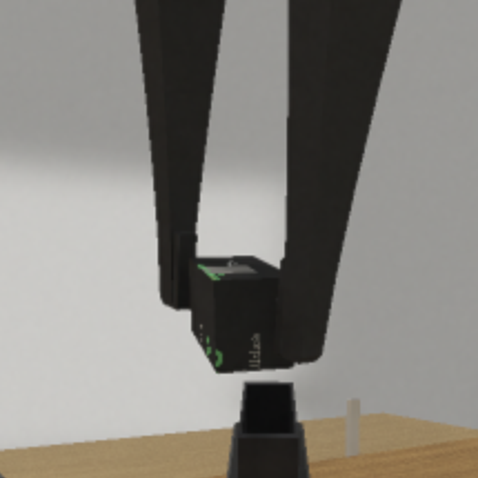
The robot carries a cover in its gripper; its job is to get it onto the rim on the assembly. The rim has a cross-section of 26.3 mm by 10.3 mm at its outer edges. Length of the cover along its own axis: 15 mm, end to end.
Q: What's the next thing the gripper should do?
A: Swing the cover's rear end 2.4° nearer to the camera, pivoting on its leading end. Twist it 14.6° clockwise, as seen from its rear end. Move the cover 5.6 mm to the right and 1.5 mm nearer to the camera. Then guide it straight on.

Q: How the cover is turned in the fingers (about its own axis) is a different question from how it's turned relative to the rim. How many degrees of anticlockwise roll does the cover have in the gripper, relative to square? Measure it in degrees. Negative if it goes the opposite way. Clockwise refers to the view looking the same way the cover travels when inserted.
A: -21.9

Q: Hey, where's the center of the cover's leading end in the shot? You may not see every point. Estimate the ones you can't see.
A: [237, 348]

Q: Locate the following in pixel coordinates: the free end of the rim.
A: [268, 406]

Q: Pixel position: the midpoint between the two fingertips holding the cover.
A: [228, 329]

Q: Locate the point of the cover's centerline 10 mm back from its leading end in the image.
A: [236, 294]

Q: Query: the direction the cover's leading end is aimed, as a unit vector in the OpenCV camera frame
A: [-0.01, 0.96, 0.29]

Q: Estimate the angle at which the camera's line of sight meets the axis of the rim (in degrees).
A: 66.7

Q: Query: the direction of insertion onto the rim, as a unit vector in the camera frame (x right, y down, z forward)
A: [-0.01, 0.95, 0.32]

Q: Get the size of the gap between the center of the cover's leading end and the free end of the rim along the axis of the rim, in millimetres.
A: 11.0

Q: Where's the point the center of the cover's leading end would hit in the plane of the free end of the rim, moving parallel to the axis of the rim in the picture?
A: [238, 404]
